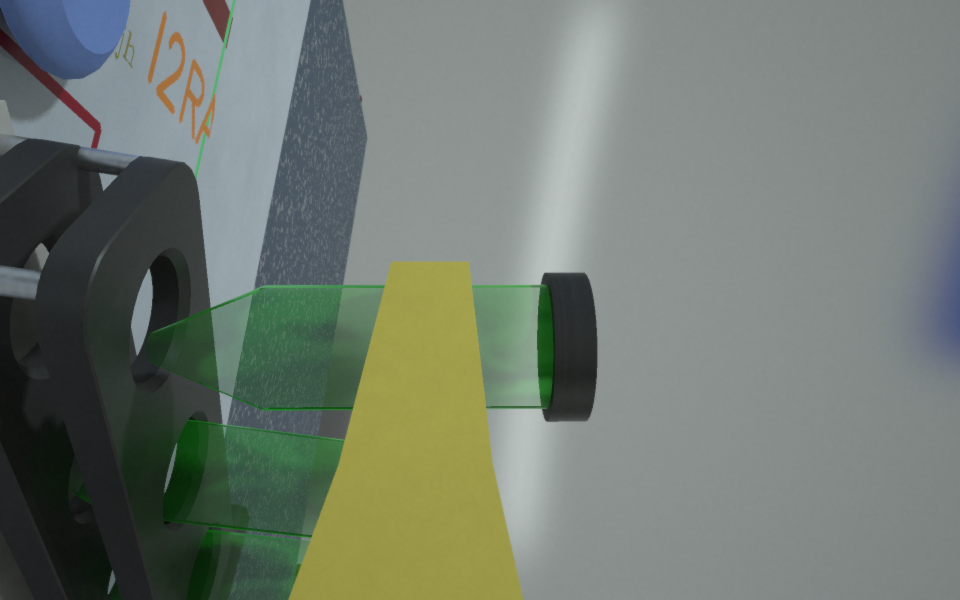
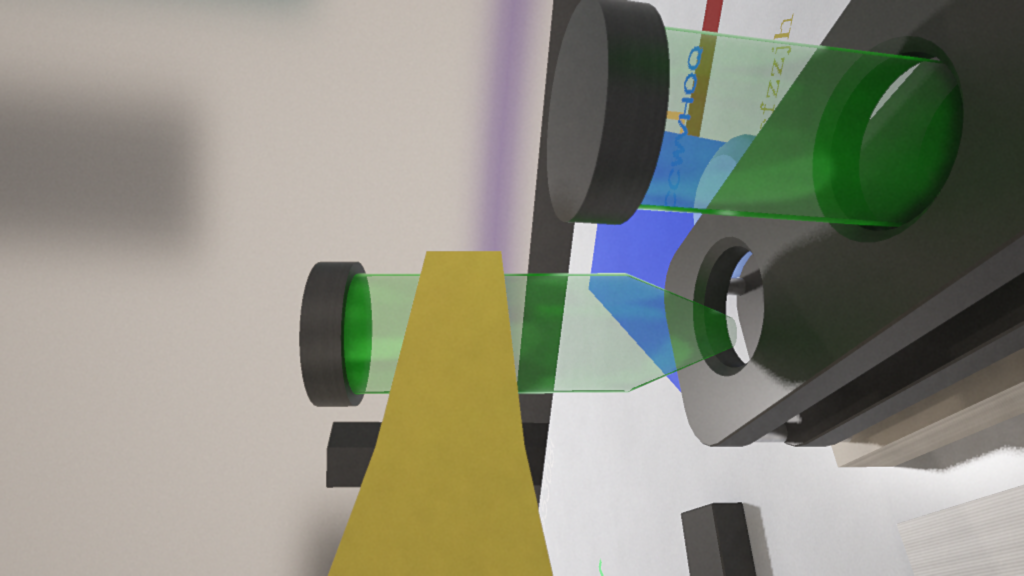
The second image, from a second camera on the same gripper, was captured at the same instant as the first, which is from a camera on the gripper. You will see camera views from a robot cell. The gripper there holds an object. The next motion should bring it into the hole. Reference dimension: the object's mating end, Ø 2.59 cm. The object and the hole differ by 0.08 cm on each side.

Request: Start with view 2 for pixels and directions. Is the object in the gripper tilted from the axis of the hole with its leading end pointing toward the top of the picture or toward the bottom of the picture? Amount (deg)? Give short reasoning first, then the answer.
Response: Leading end at (731, 332)
50 mm back along its center line: (503, 333)
If it were straight, that would be at (506, 324)
The difference has a component of 9.7 px toward the bottom of the picture
At about 4.75 px/mm, that's 9.7 / 4.75 = 2.0 mm
Its back end leans asin(2.0 / 50) = 2° that way, so its leading end points toward the top of the picture
=> up, 2°
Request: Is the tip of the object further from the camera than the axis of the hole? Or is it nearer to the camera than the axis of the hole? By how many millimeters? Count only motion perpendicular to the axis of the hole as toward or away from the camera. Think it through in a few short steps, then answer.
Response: View 2: leading end at (731, 332), hole at (724, 306)
View 1: leading end at (153, 347), hole at (163, 320)
Let g be the gap along the axis, d the offset away from view 2's camera, and s the offset downward in view 2
s ≈ 5.7 mm
In view 2 it looks -1.7 mm out along the axis: 0.88 g + 0.48 d - 0.01 s = -1.7
In view 1 it looks 5.9 mm across the axis (down is positive): -0.97 d + 0.25 s = 5.9
Solving: g = 0.6 mm, d = -4.6 mm
=> nearer, 4.6 mm
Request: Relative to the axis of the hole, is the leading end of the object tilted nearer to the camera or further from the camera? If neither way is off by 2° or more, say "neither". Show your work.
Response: If it were straight, the object would be seen about 61° from end-on
It's seen about 70° from end-on
Its back end leans 70 - 61 = 9° further from the camera, so its leading end points nearer to the camera
=> nearer
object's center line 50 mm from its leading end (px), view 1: (395, 346)
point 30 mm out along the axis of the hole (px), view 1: (304, 340)
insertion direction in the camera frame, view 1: [-0.99, -0.15, -0.09]
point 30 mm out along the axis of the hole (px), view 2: (597, 300)
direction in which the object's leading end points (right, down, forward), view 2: [1.00, 0.00, 0.02]
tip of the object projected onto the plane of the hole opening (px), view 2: (734, 332)
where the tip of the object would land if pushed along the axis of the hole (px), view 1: (150, 347)
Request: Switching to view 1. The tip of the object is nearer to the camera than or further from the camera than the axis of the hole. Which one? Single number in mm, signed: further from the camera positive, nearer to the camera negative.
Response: -4.3
